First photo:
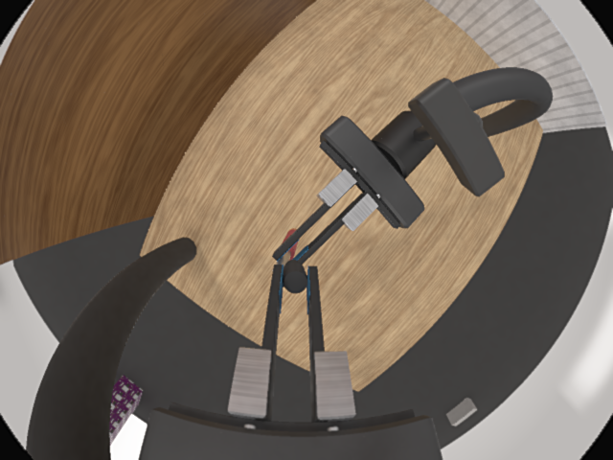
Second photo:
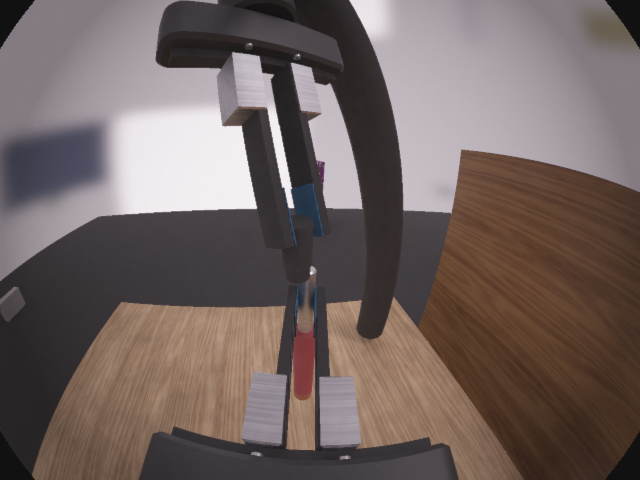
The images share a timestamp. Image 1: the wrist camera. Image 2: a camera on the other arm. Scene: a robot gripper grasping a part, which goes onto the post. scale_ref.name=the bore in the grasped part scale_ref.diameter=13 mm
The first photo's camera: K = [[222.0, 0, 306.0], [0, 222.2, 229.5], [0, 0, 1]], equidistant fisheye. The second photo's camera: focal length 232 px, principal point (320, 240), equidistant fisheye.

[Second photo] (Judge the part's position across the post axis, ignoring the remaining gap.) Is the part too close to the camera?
Yes.
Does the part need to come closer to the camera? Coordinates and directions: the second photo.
No.
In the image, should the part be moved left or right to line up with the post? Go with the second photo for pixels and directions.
Right
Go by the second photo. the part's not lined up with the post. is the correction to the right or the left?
to the right
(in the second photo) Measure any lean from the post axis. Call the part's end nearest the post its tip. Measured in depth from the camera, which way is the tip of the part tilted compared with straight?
Away from the camera
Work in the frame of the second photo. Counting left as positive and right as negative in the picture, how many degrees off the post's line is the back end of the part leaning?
2°
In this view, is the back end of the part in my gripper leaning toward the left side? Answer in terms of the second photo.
Yes
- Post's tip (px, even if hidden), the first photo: (278, 271)
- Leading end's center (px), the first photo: (293, 268)
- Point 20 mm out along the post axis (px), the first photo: (275, 280)
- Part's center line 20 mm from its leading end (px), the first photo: (294, 275)
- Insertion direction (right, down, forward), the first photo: [0.03, -0.19, 0.98]
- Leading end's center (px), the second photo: (297, 275)
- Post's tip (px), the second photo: (307, 268)
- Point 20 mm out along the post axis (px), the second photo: (309, 241)
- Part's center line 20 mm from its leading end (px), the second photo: (297, 249)
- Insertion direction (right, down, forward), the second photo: [-0.07, 0.93, 0.37]
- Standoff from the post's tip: 1.3 mm
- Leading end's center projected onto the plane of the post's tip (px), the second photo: (297, 277)
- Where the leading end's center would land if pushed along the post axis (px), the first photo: (293, 267)
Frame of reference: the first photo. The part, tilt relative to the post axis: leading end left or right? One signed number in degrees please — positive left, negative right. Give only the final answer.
6
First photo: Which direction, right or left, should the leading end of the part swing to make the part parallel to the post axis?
Right
